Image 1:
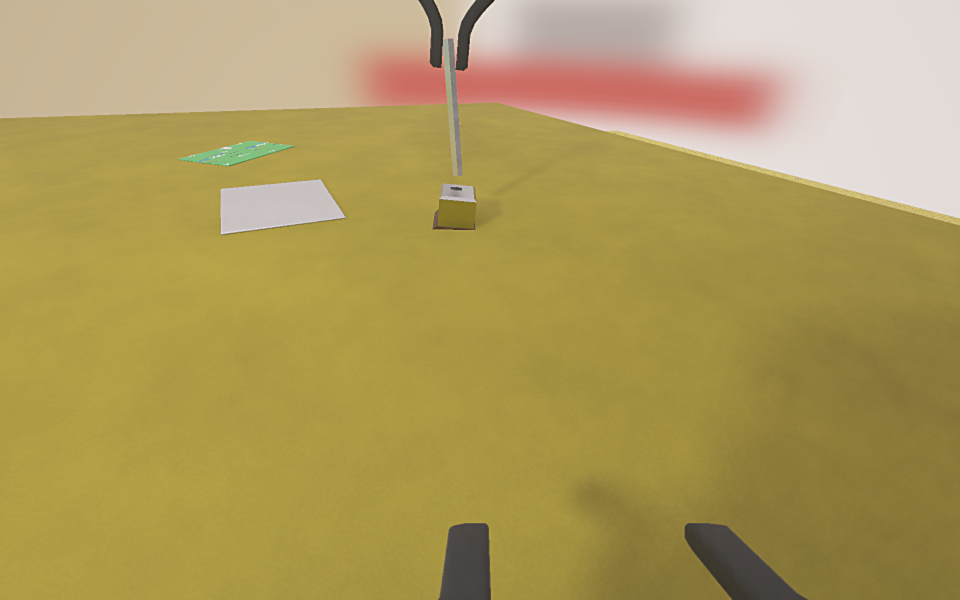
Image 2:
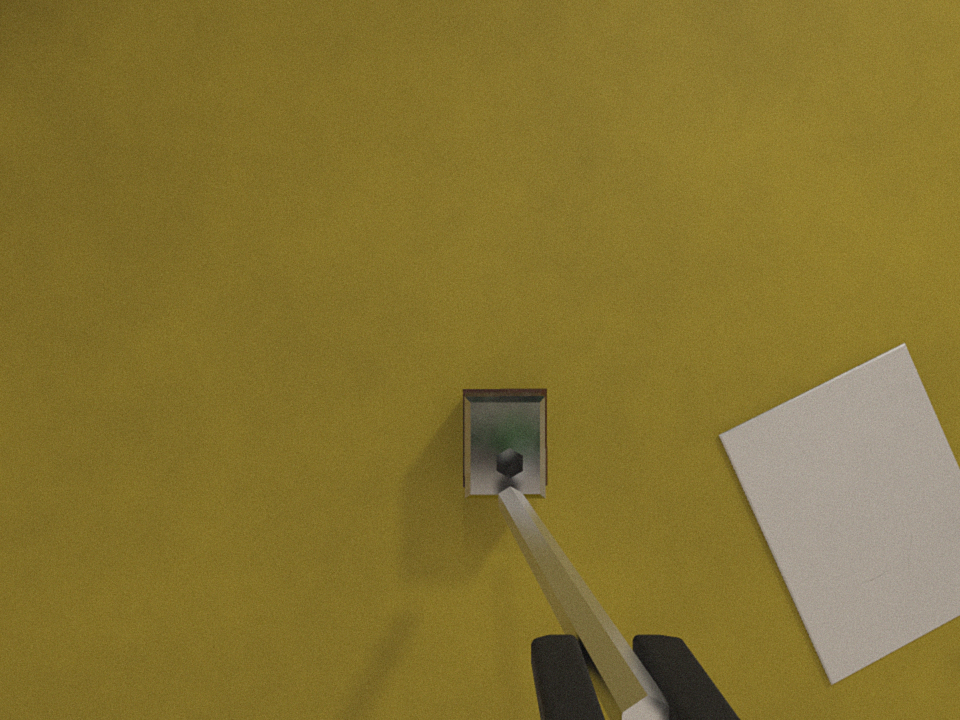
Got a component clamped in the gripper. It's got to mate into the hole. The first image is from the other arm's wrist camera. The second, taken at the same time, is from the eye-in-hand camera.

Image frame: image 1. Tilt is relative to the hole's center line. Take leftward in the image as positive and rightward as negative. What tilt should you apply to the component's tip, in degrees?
9°

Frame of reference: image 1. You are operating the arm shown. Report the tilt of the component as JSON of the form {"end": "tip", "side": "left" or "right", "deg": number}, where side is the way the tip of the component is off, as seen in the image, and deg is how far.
{"end": "tip", "side": "right", "deg": 9}

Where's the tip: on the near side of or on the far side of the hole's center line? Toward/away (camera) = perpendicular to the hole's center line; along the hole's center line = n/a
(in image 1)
far side

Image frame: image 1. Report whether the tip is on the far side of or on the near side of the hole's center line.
far side

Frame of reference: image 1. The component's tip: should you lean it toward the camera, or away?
away

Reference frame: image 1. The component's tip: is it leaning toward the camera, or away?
toward
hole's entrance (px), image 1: (456, 188)
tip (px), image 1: (457, 174)
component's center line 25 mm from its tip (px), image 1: (454, 132)
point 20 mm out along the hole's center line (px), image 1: (459, 155)
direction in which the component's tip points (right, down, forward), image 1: [0.05, 0.90, 0.43]
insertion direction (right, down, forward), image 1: [-0.11, 0.86, 0.49]
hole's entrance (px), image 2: (509, 463)
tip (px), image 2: (510, 499)
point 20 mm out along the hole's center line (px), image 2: (514, 480)
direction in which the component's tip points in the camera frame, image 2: [-0.16, -0.08, 0.98]
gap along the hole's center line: 0.0064 m
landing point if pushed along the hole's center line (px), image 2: (508, 493)
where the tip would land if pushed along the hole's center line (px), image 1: (456, 184)
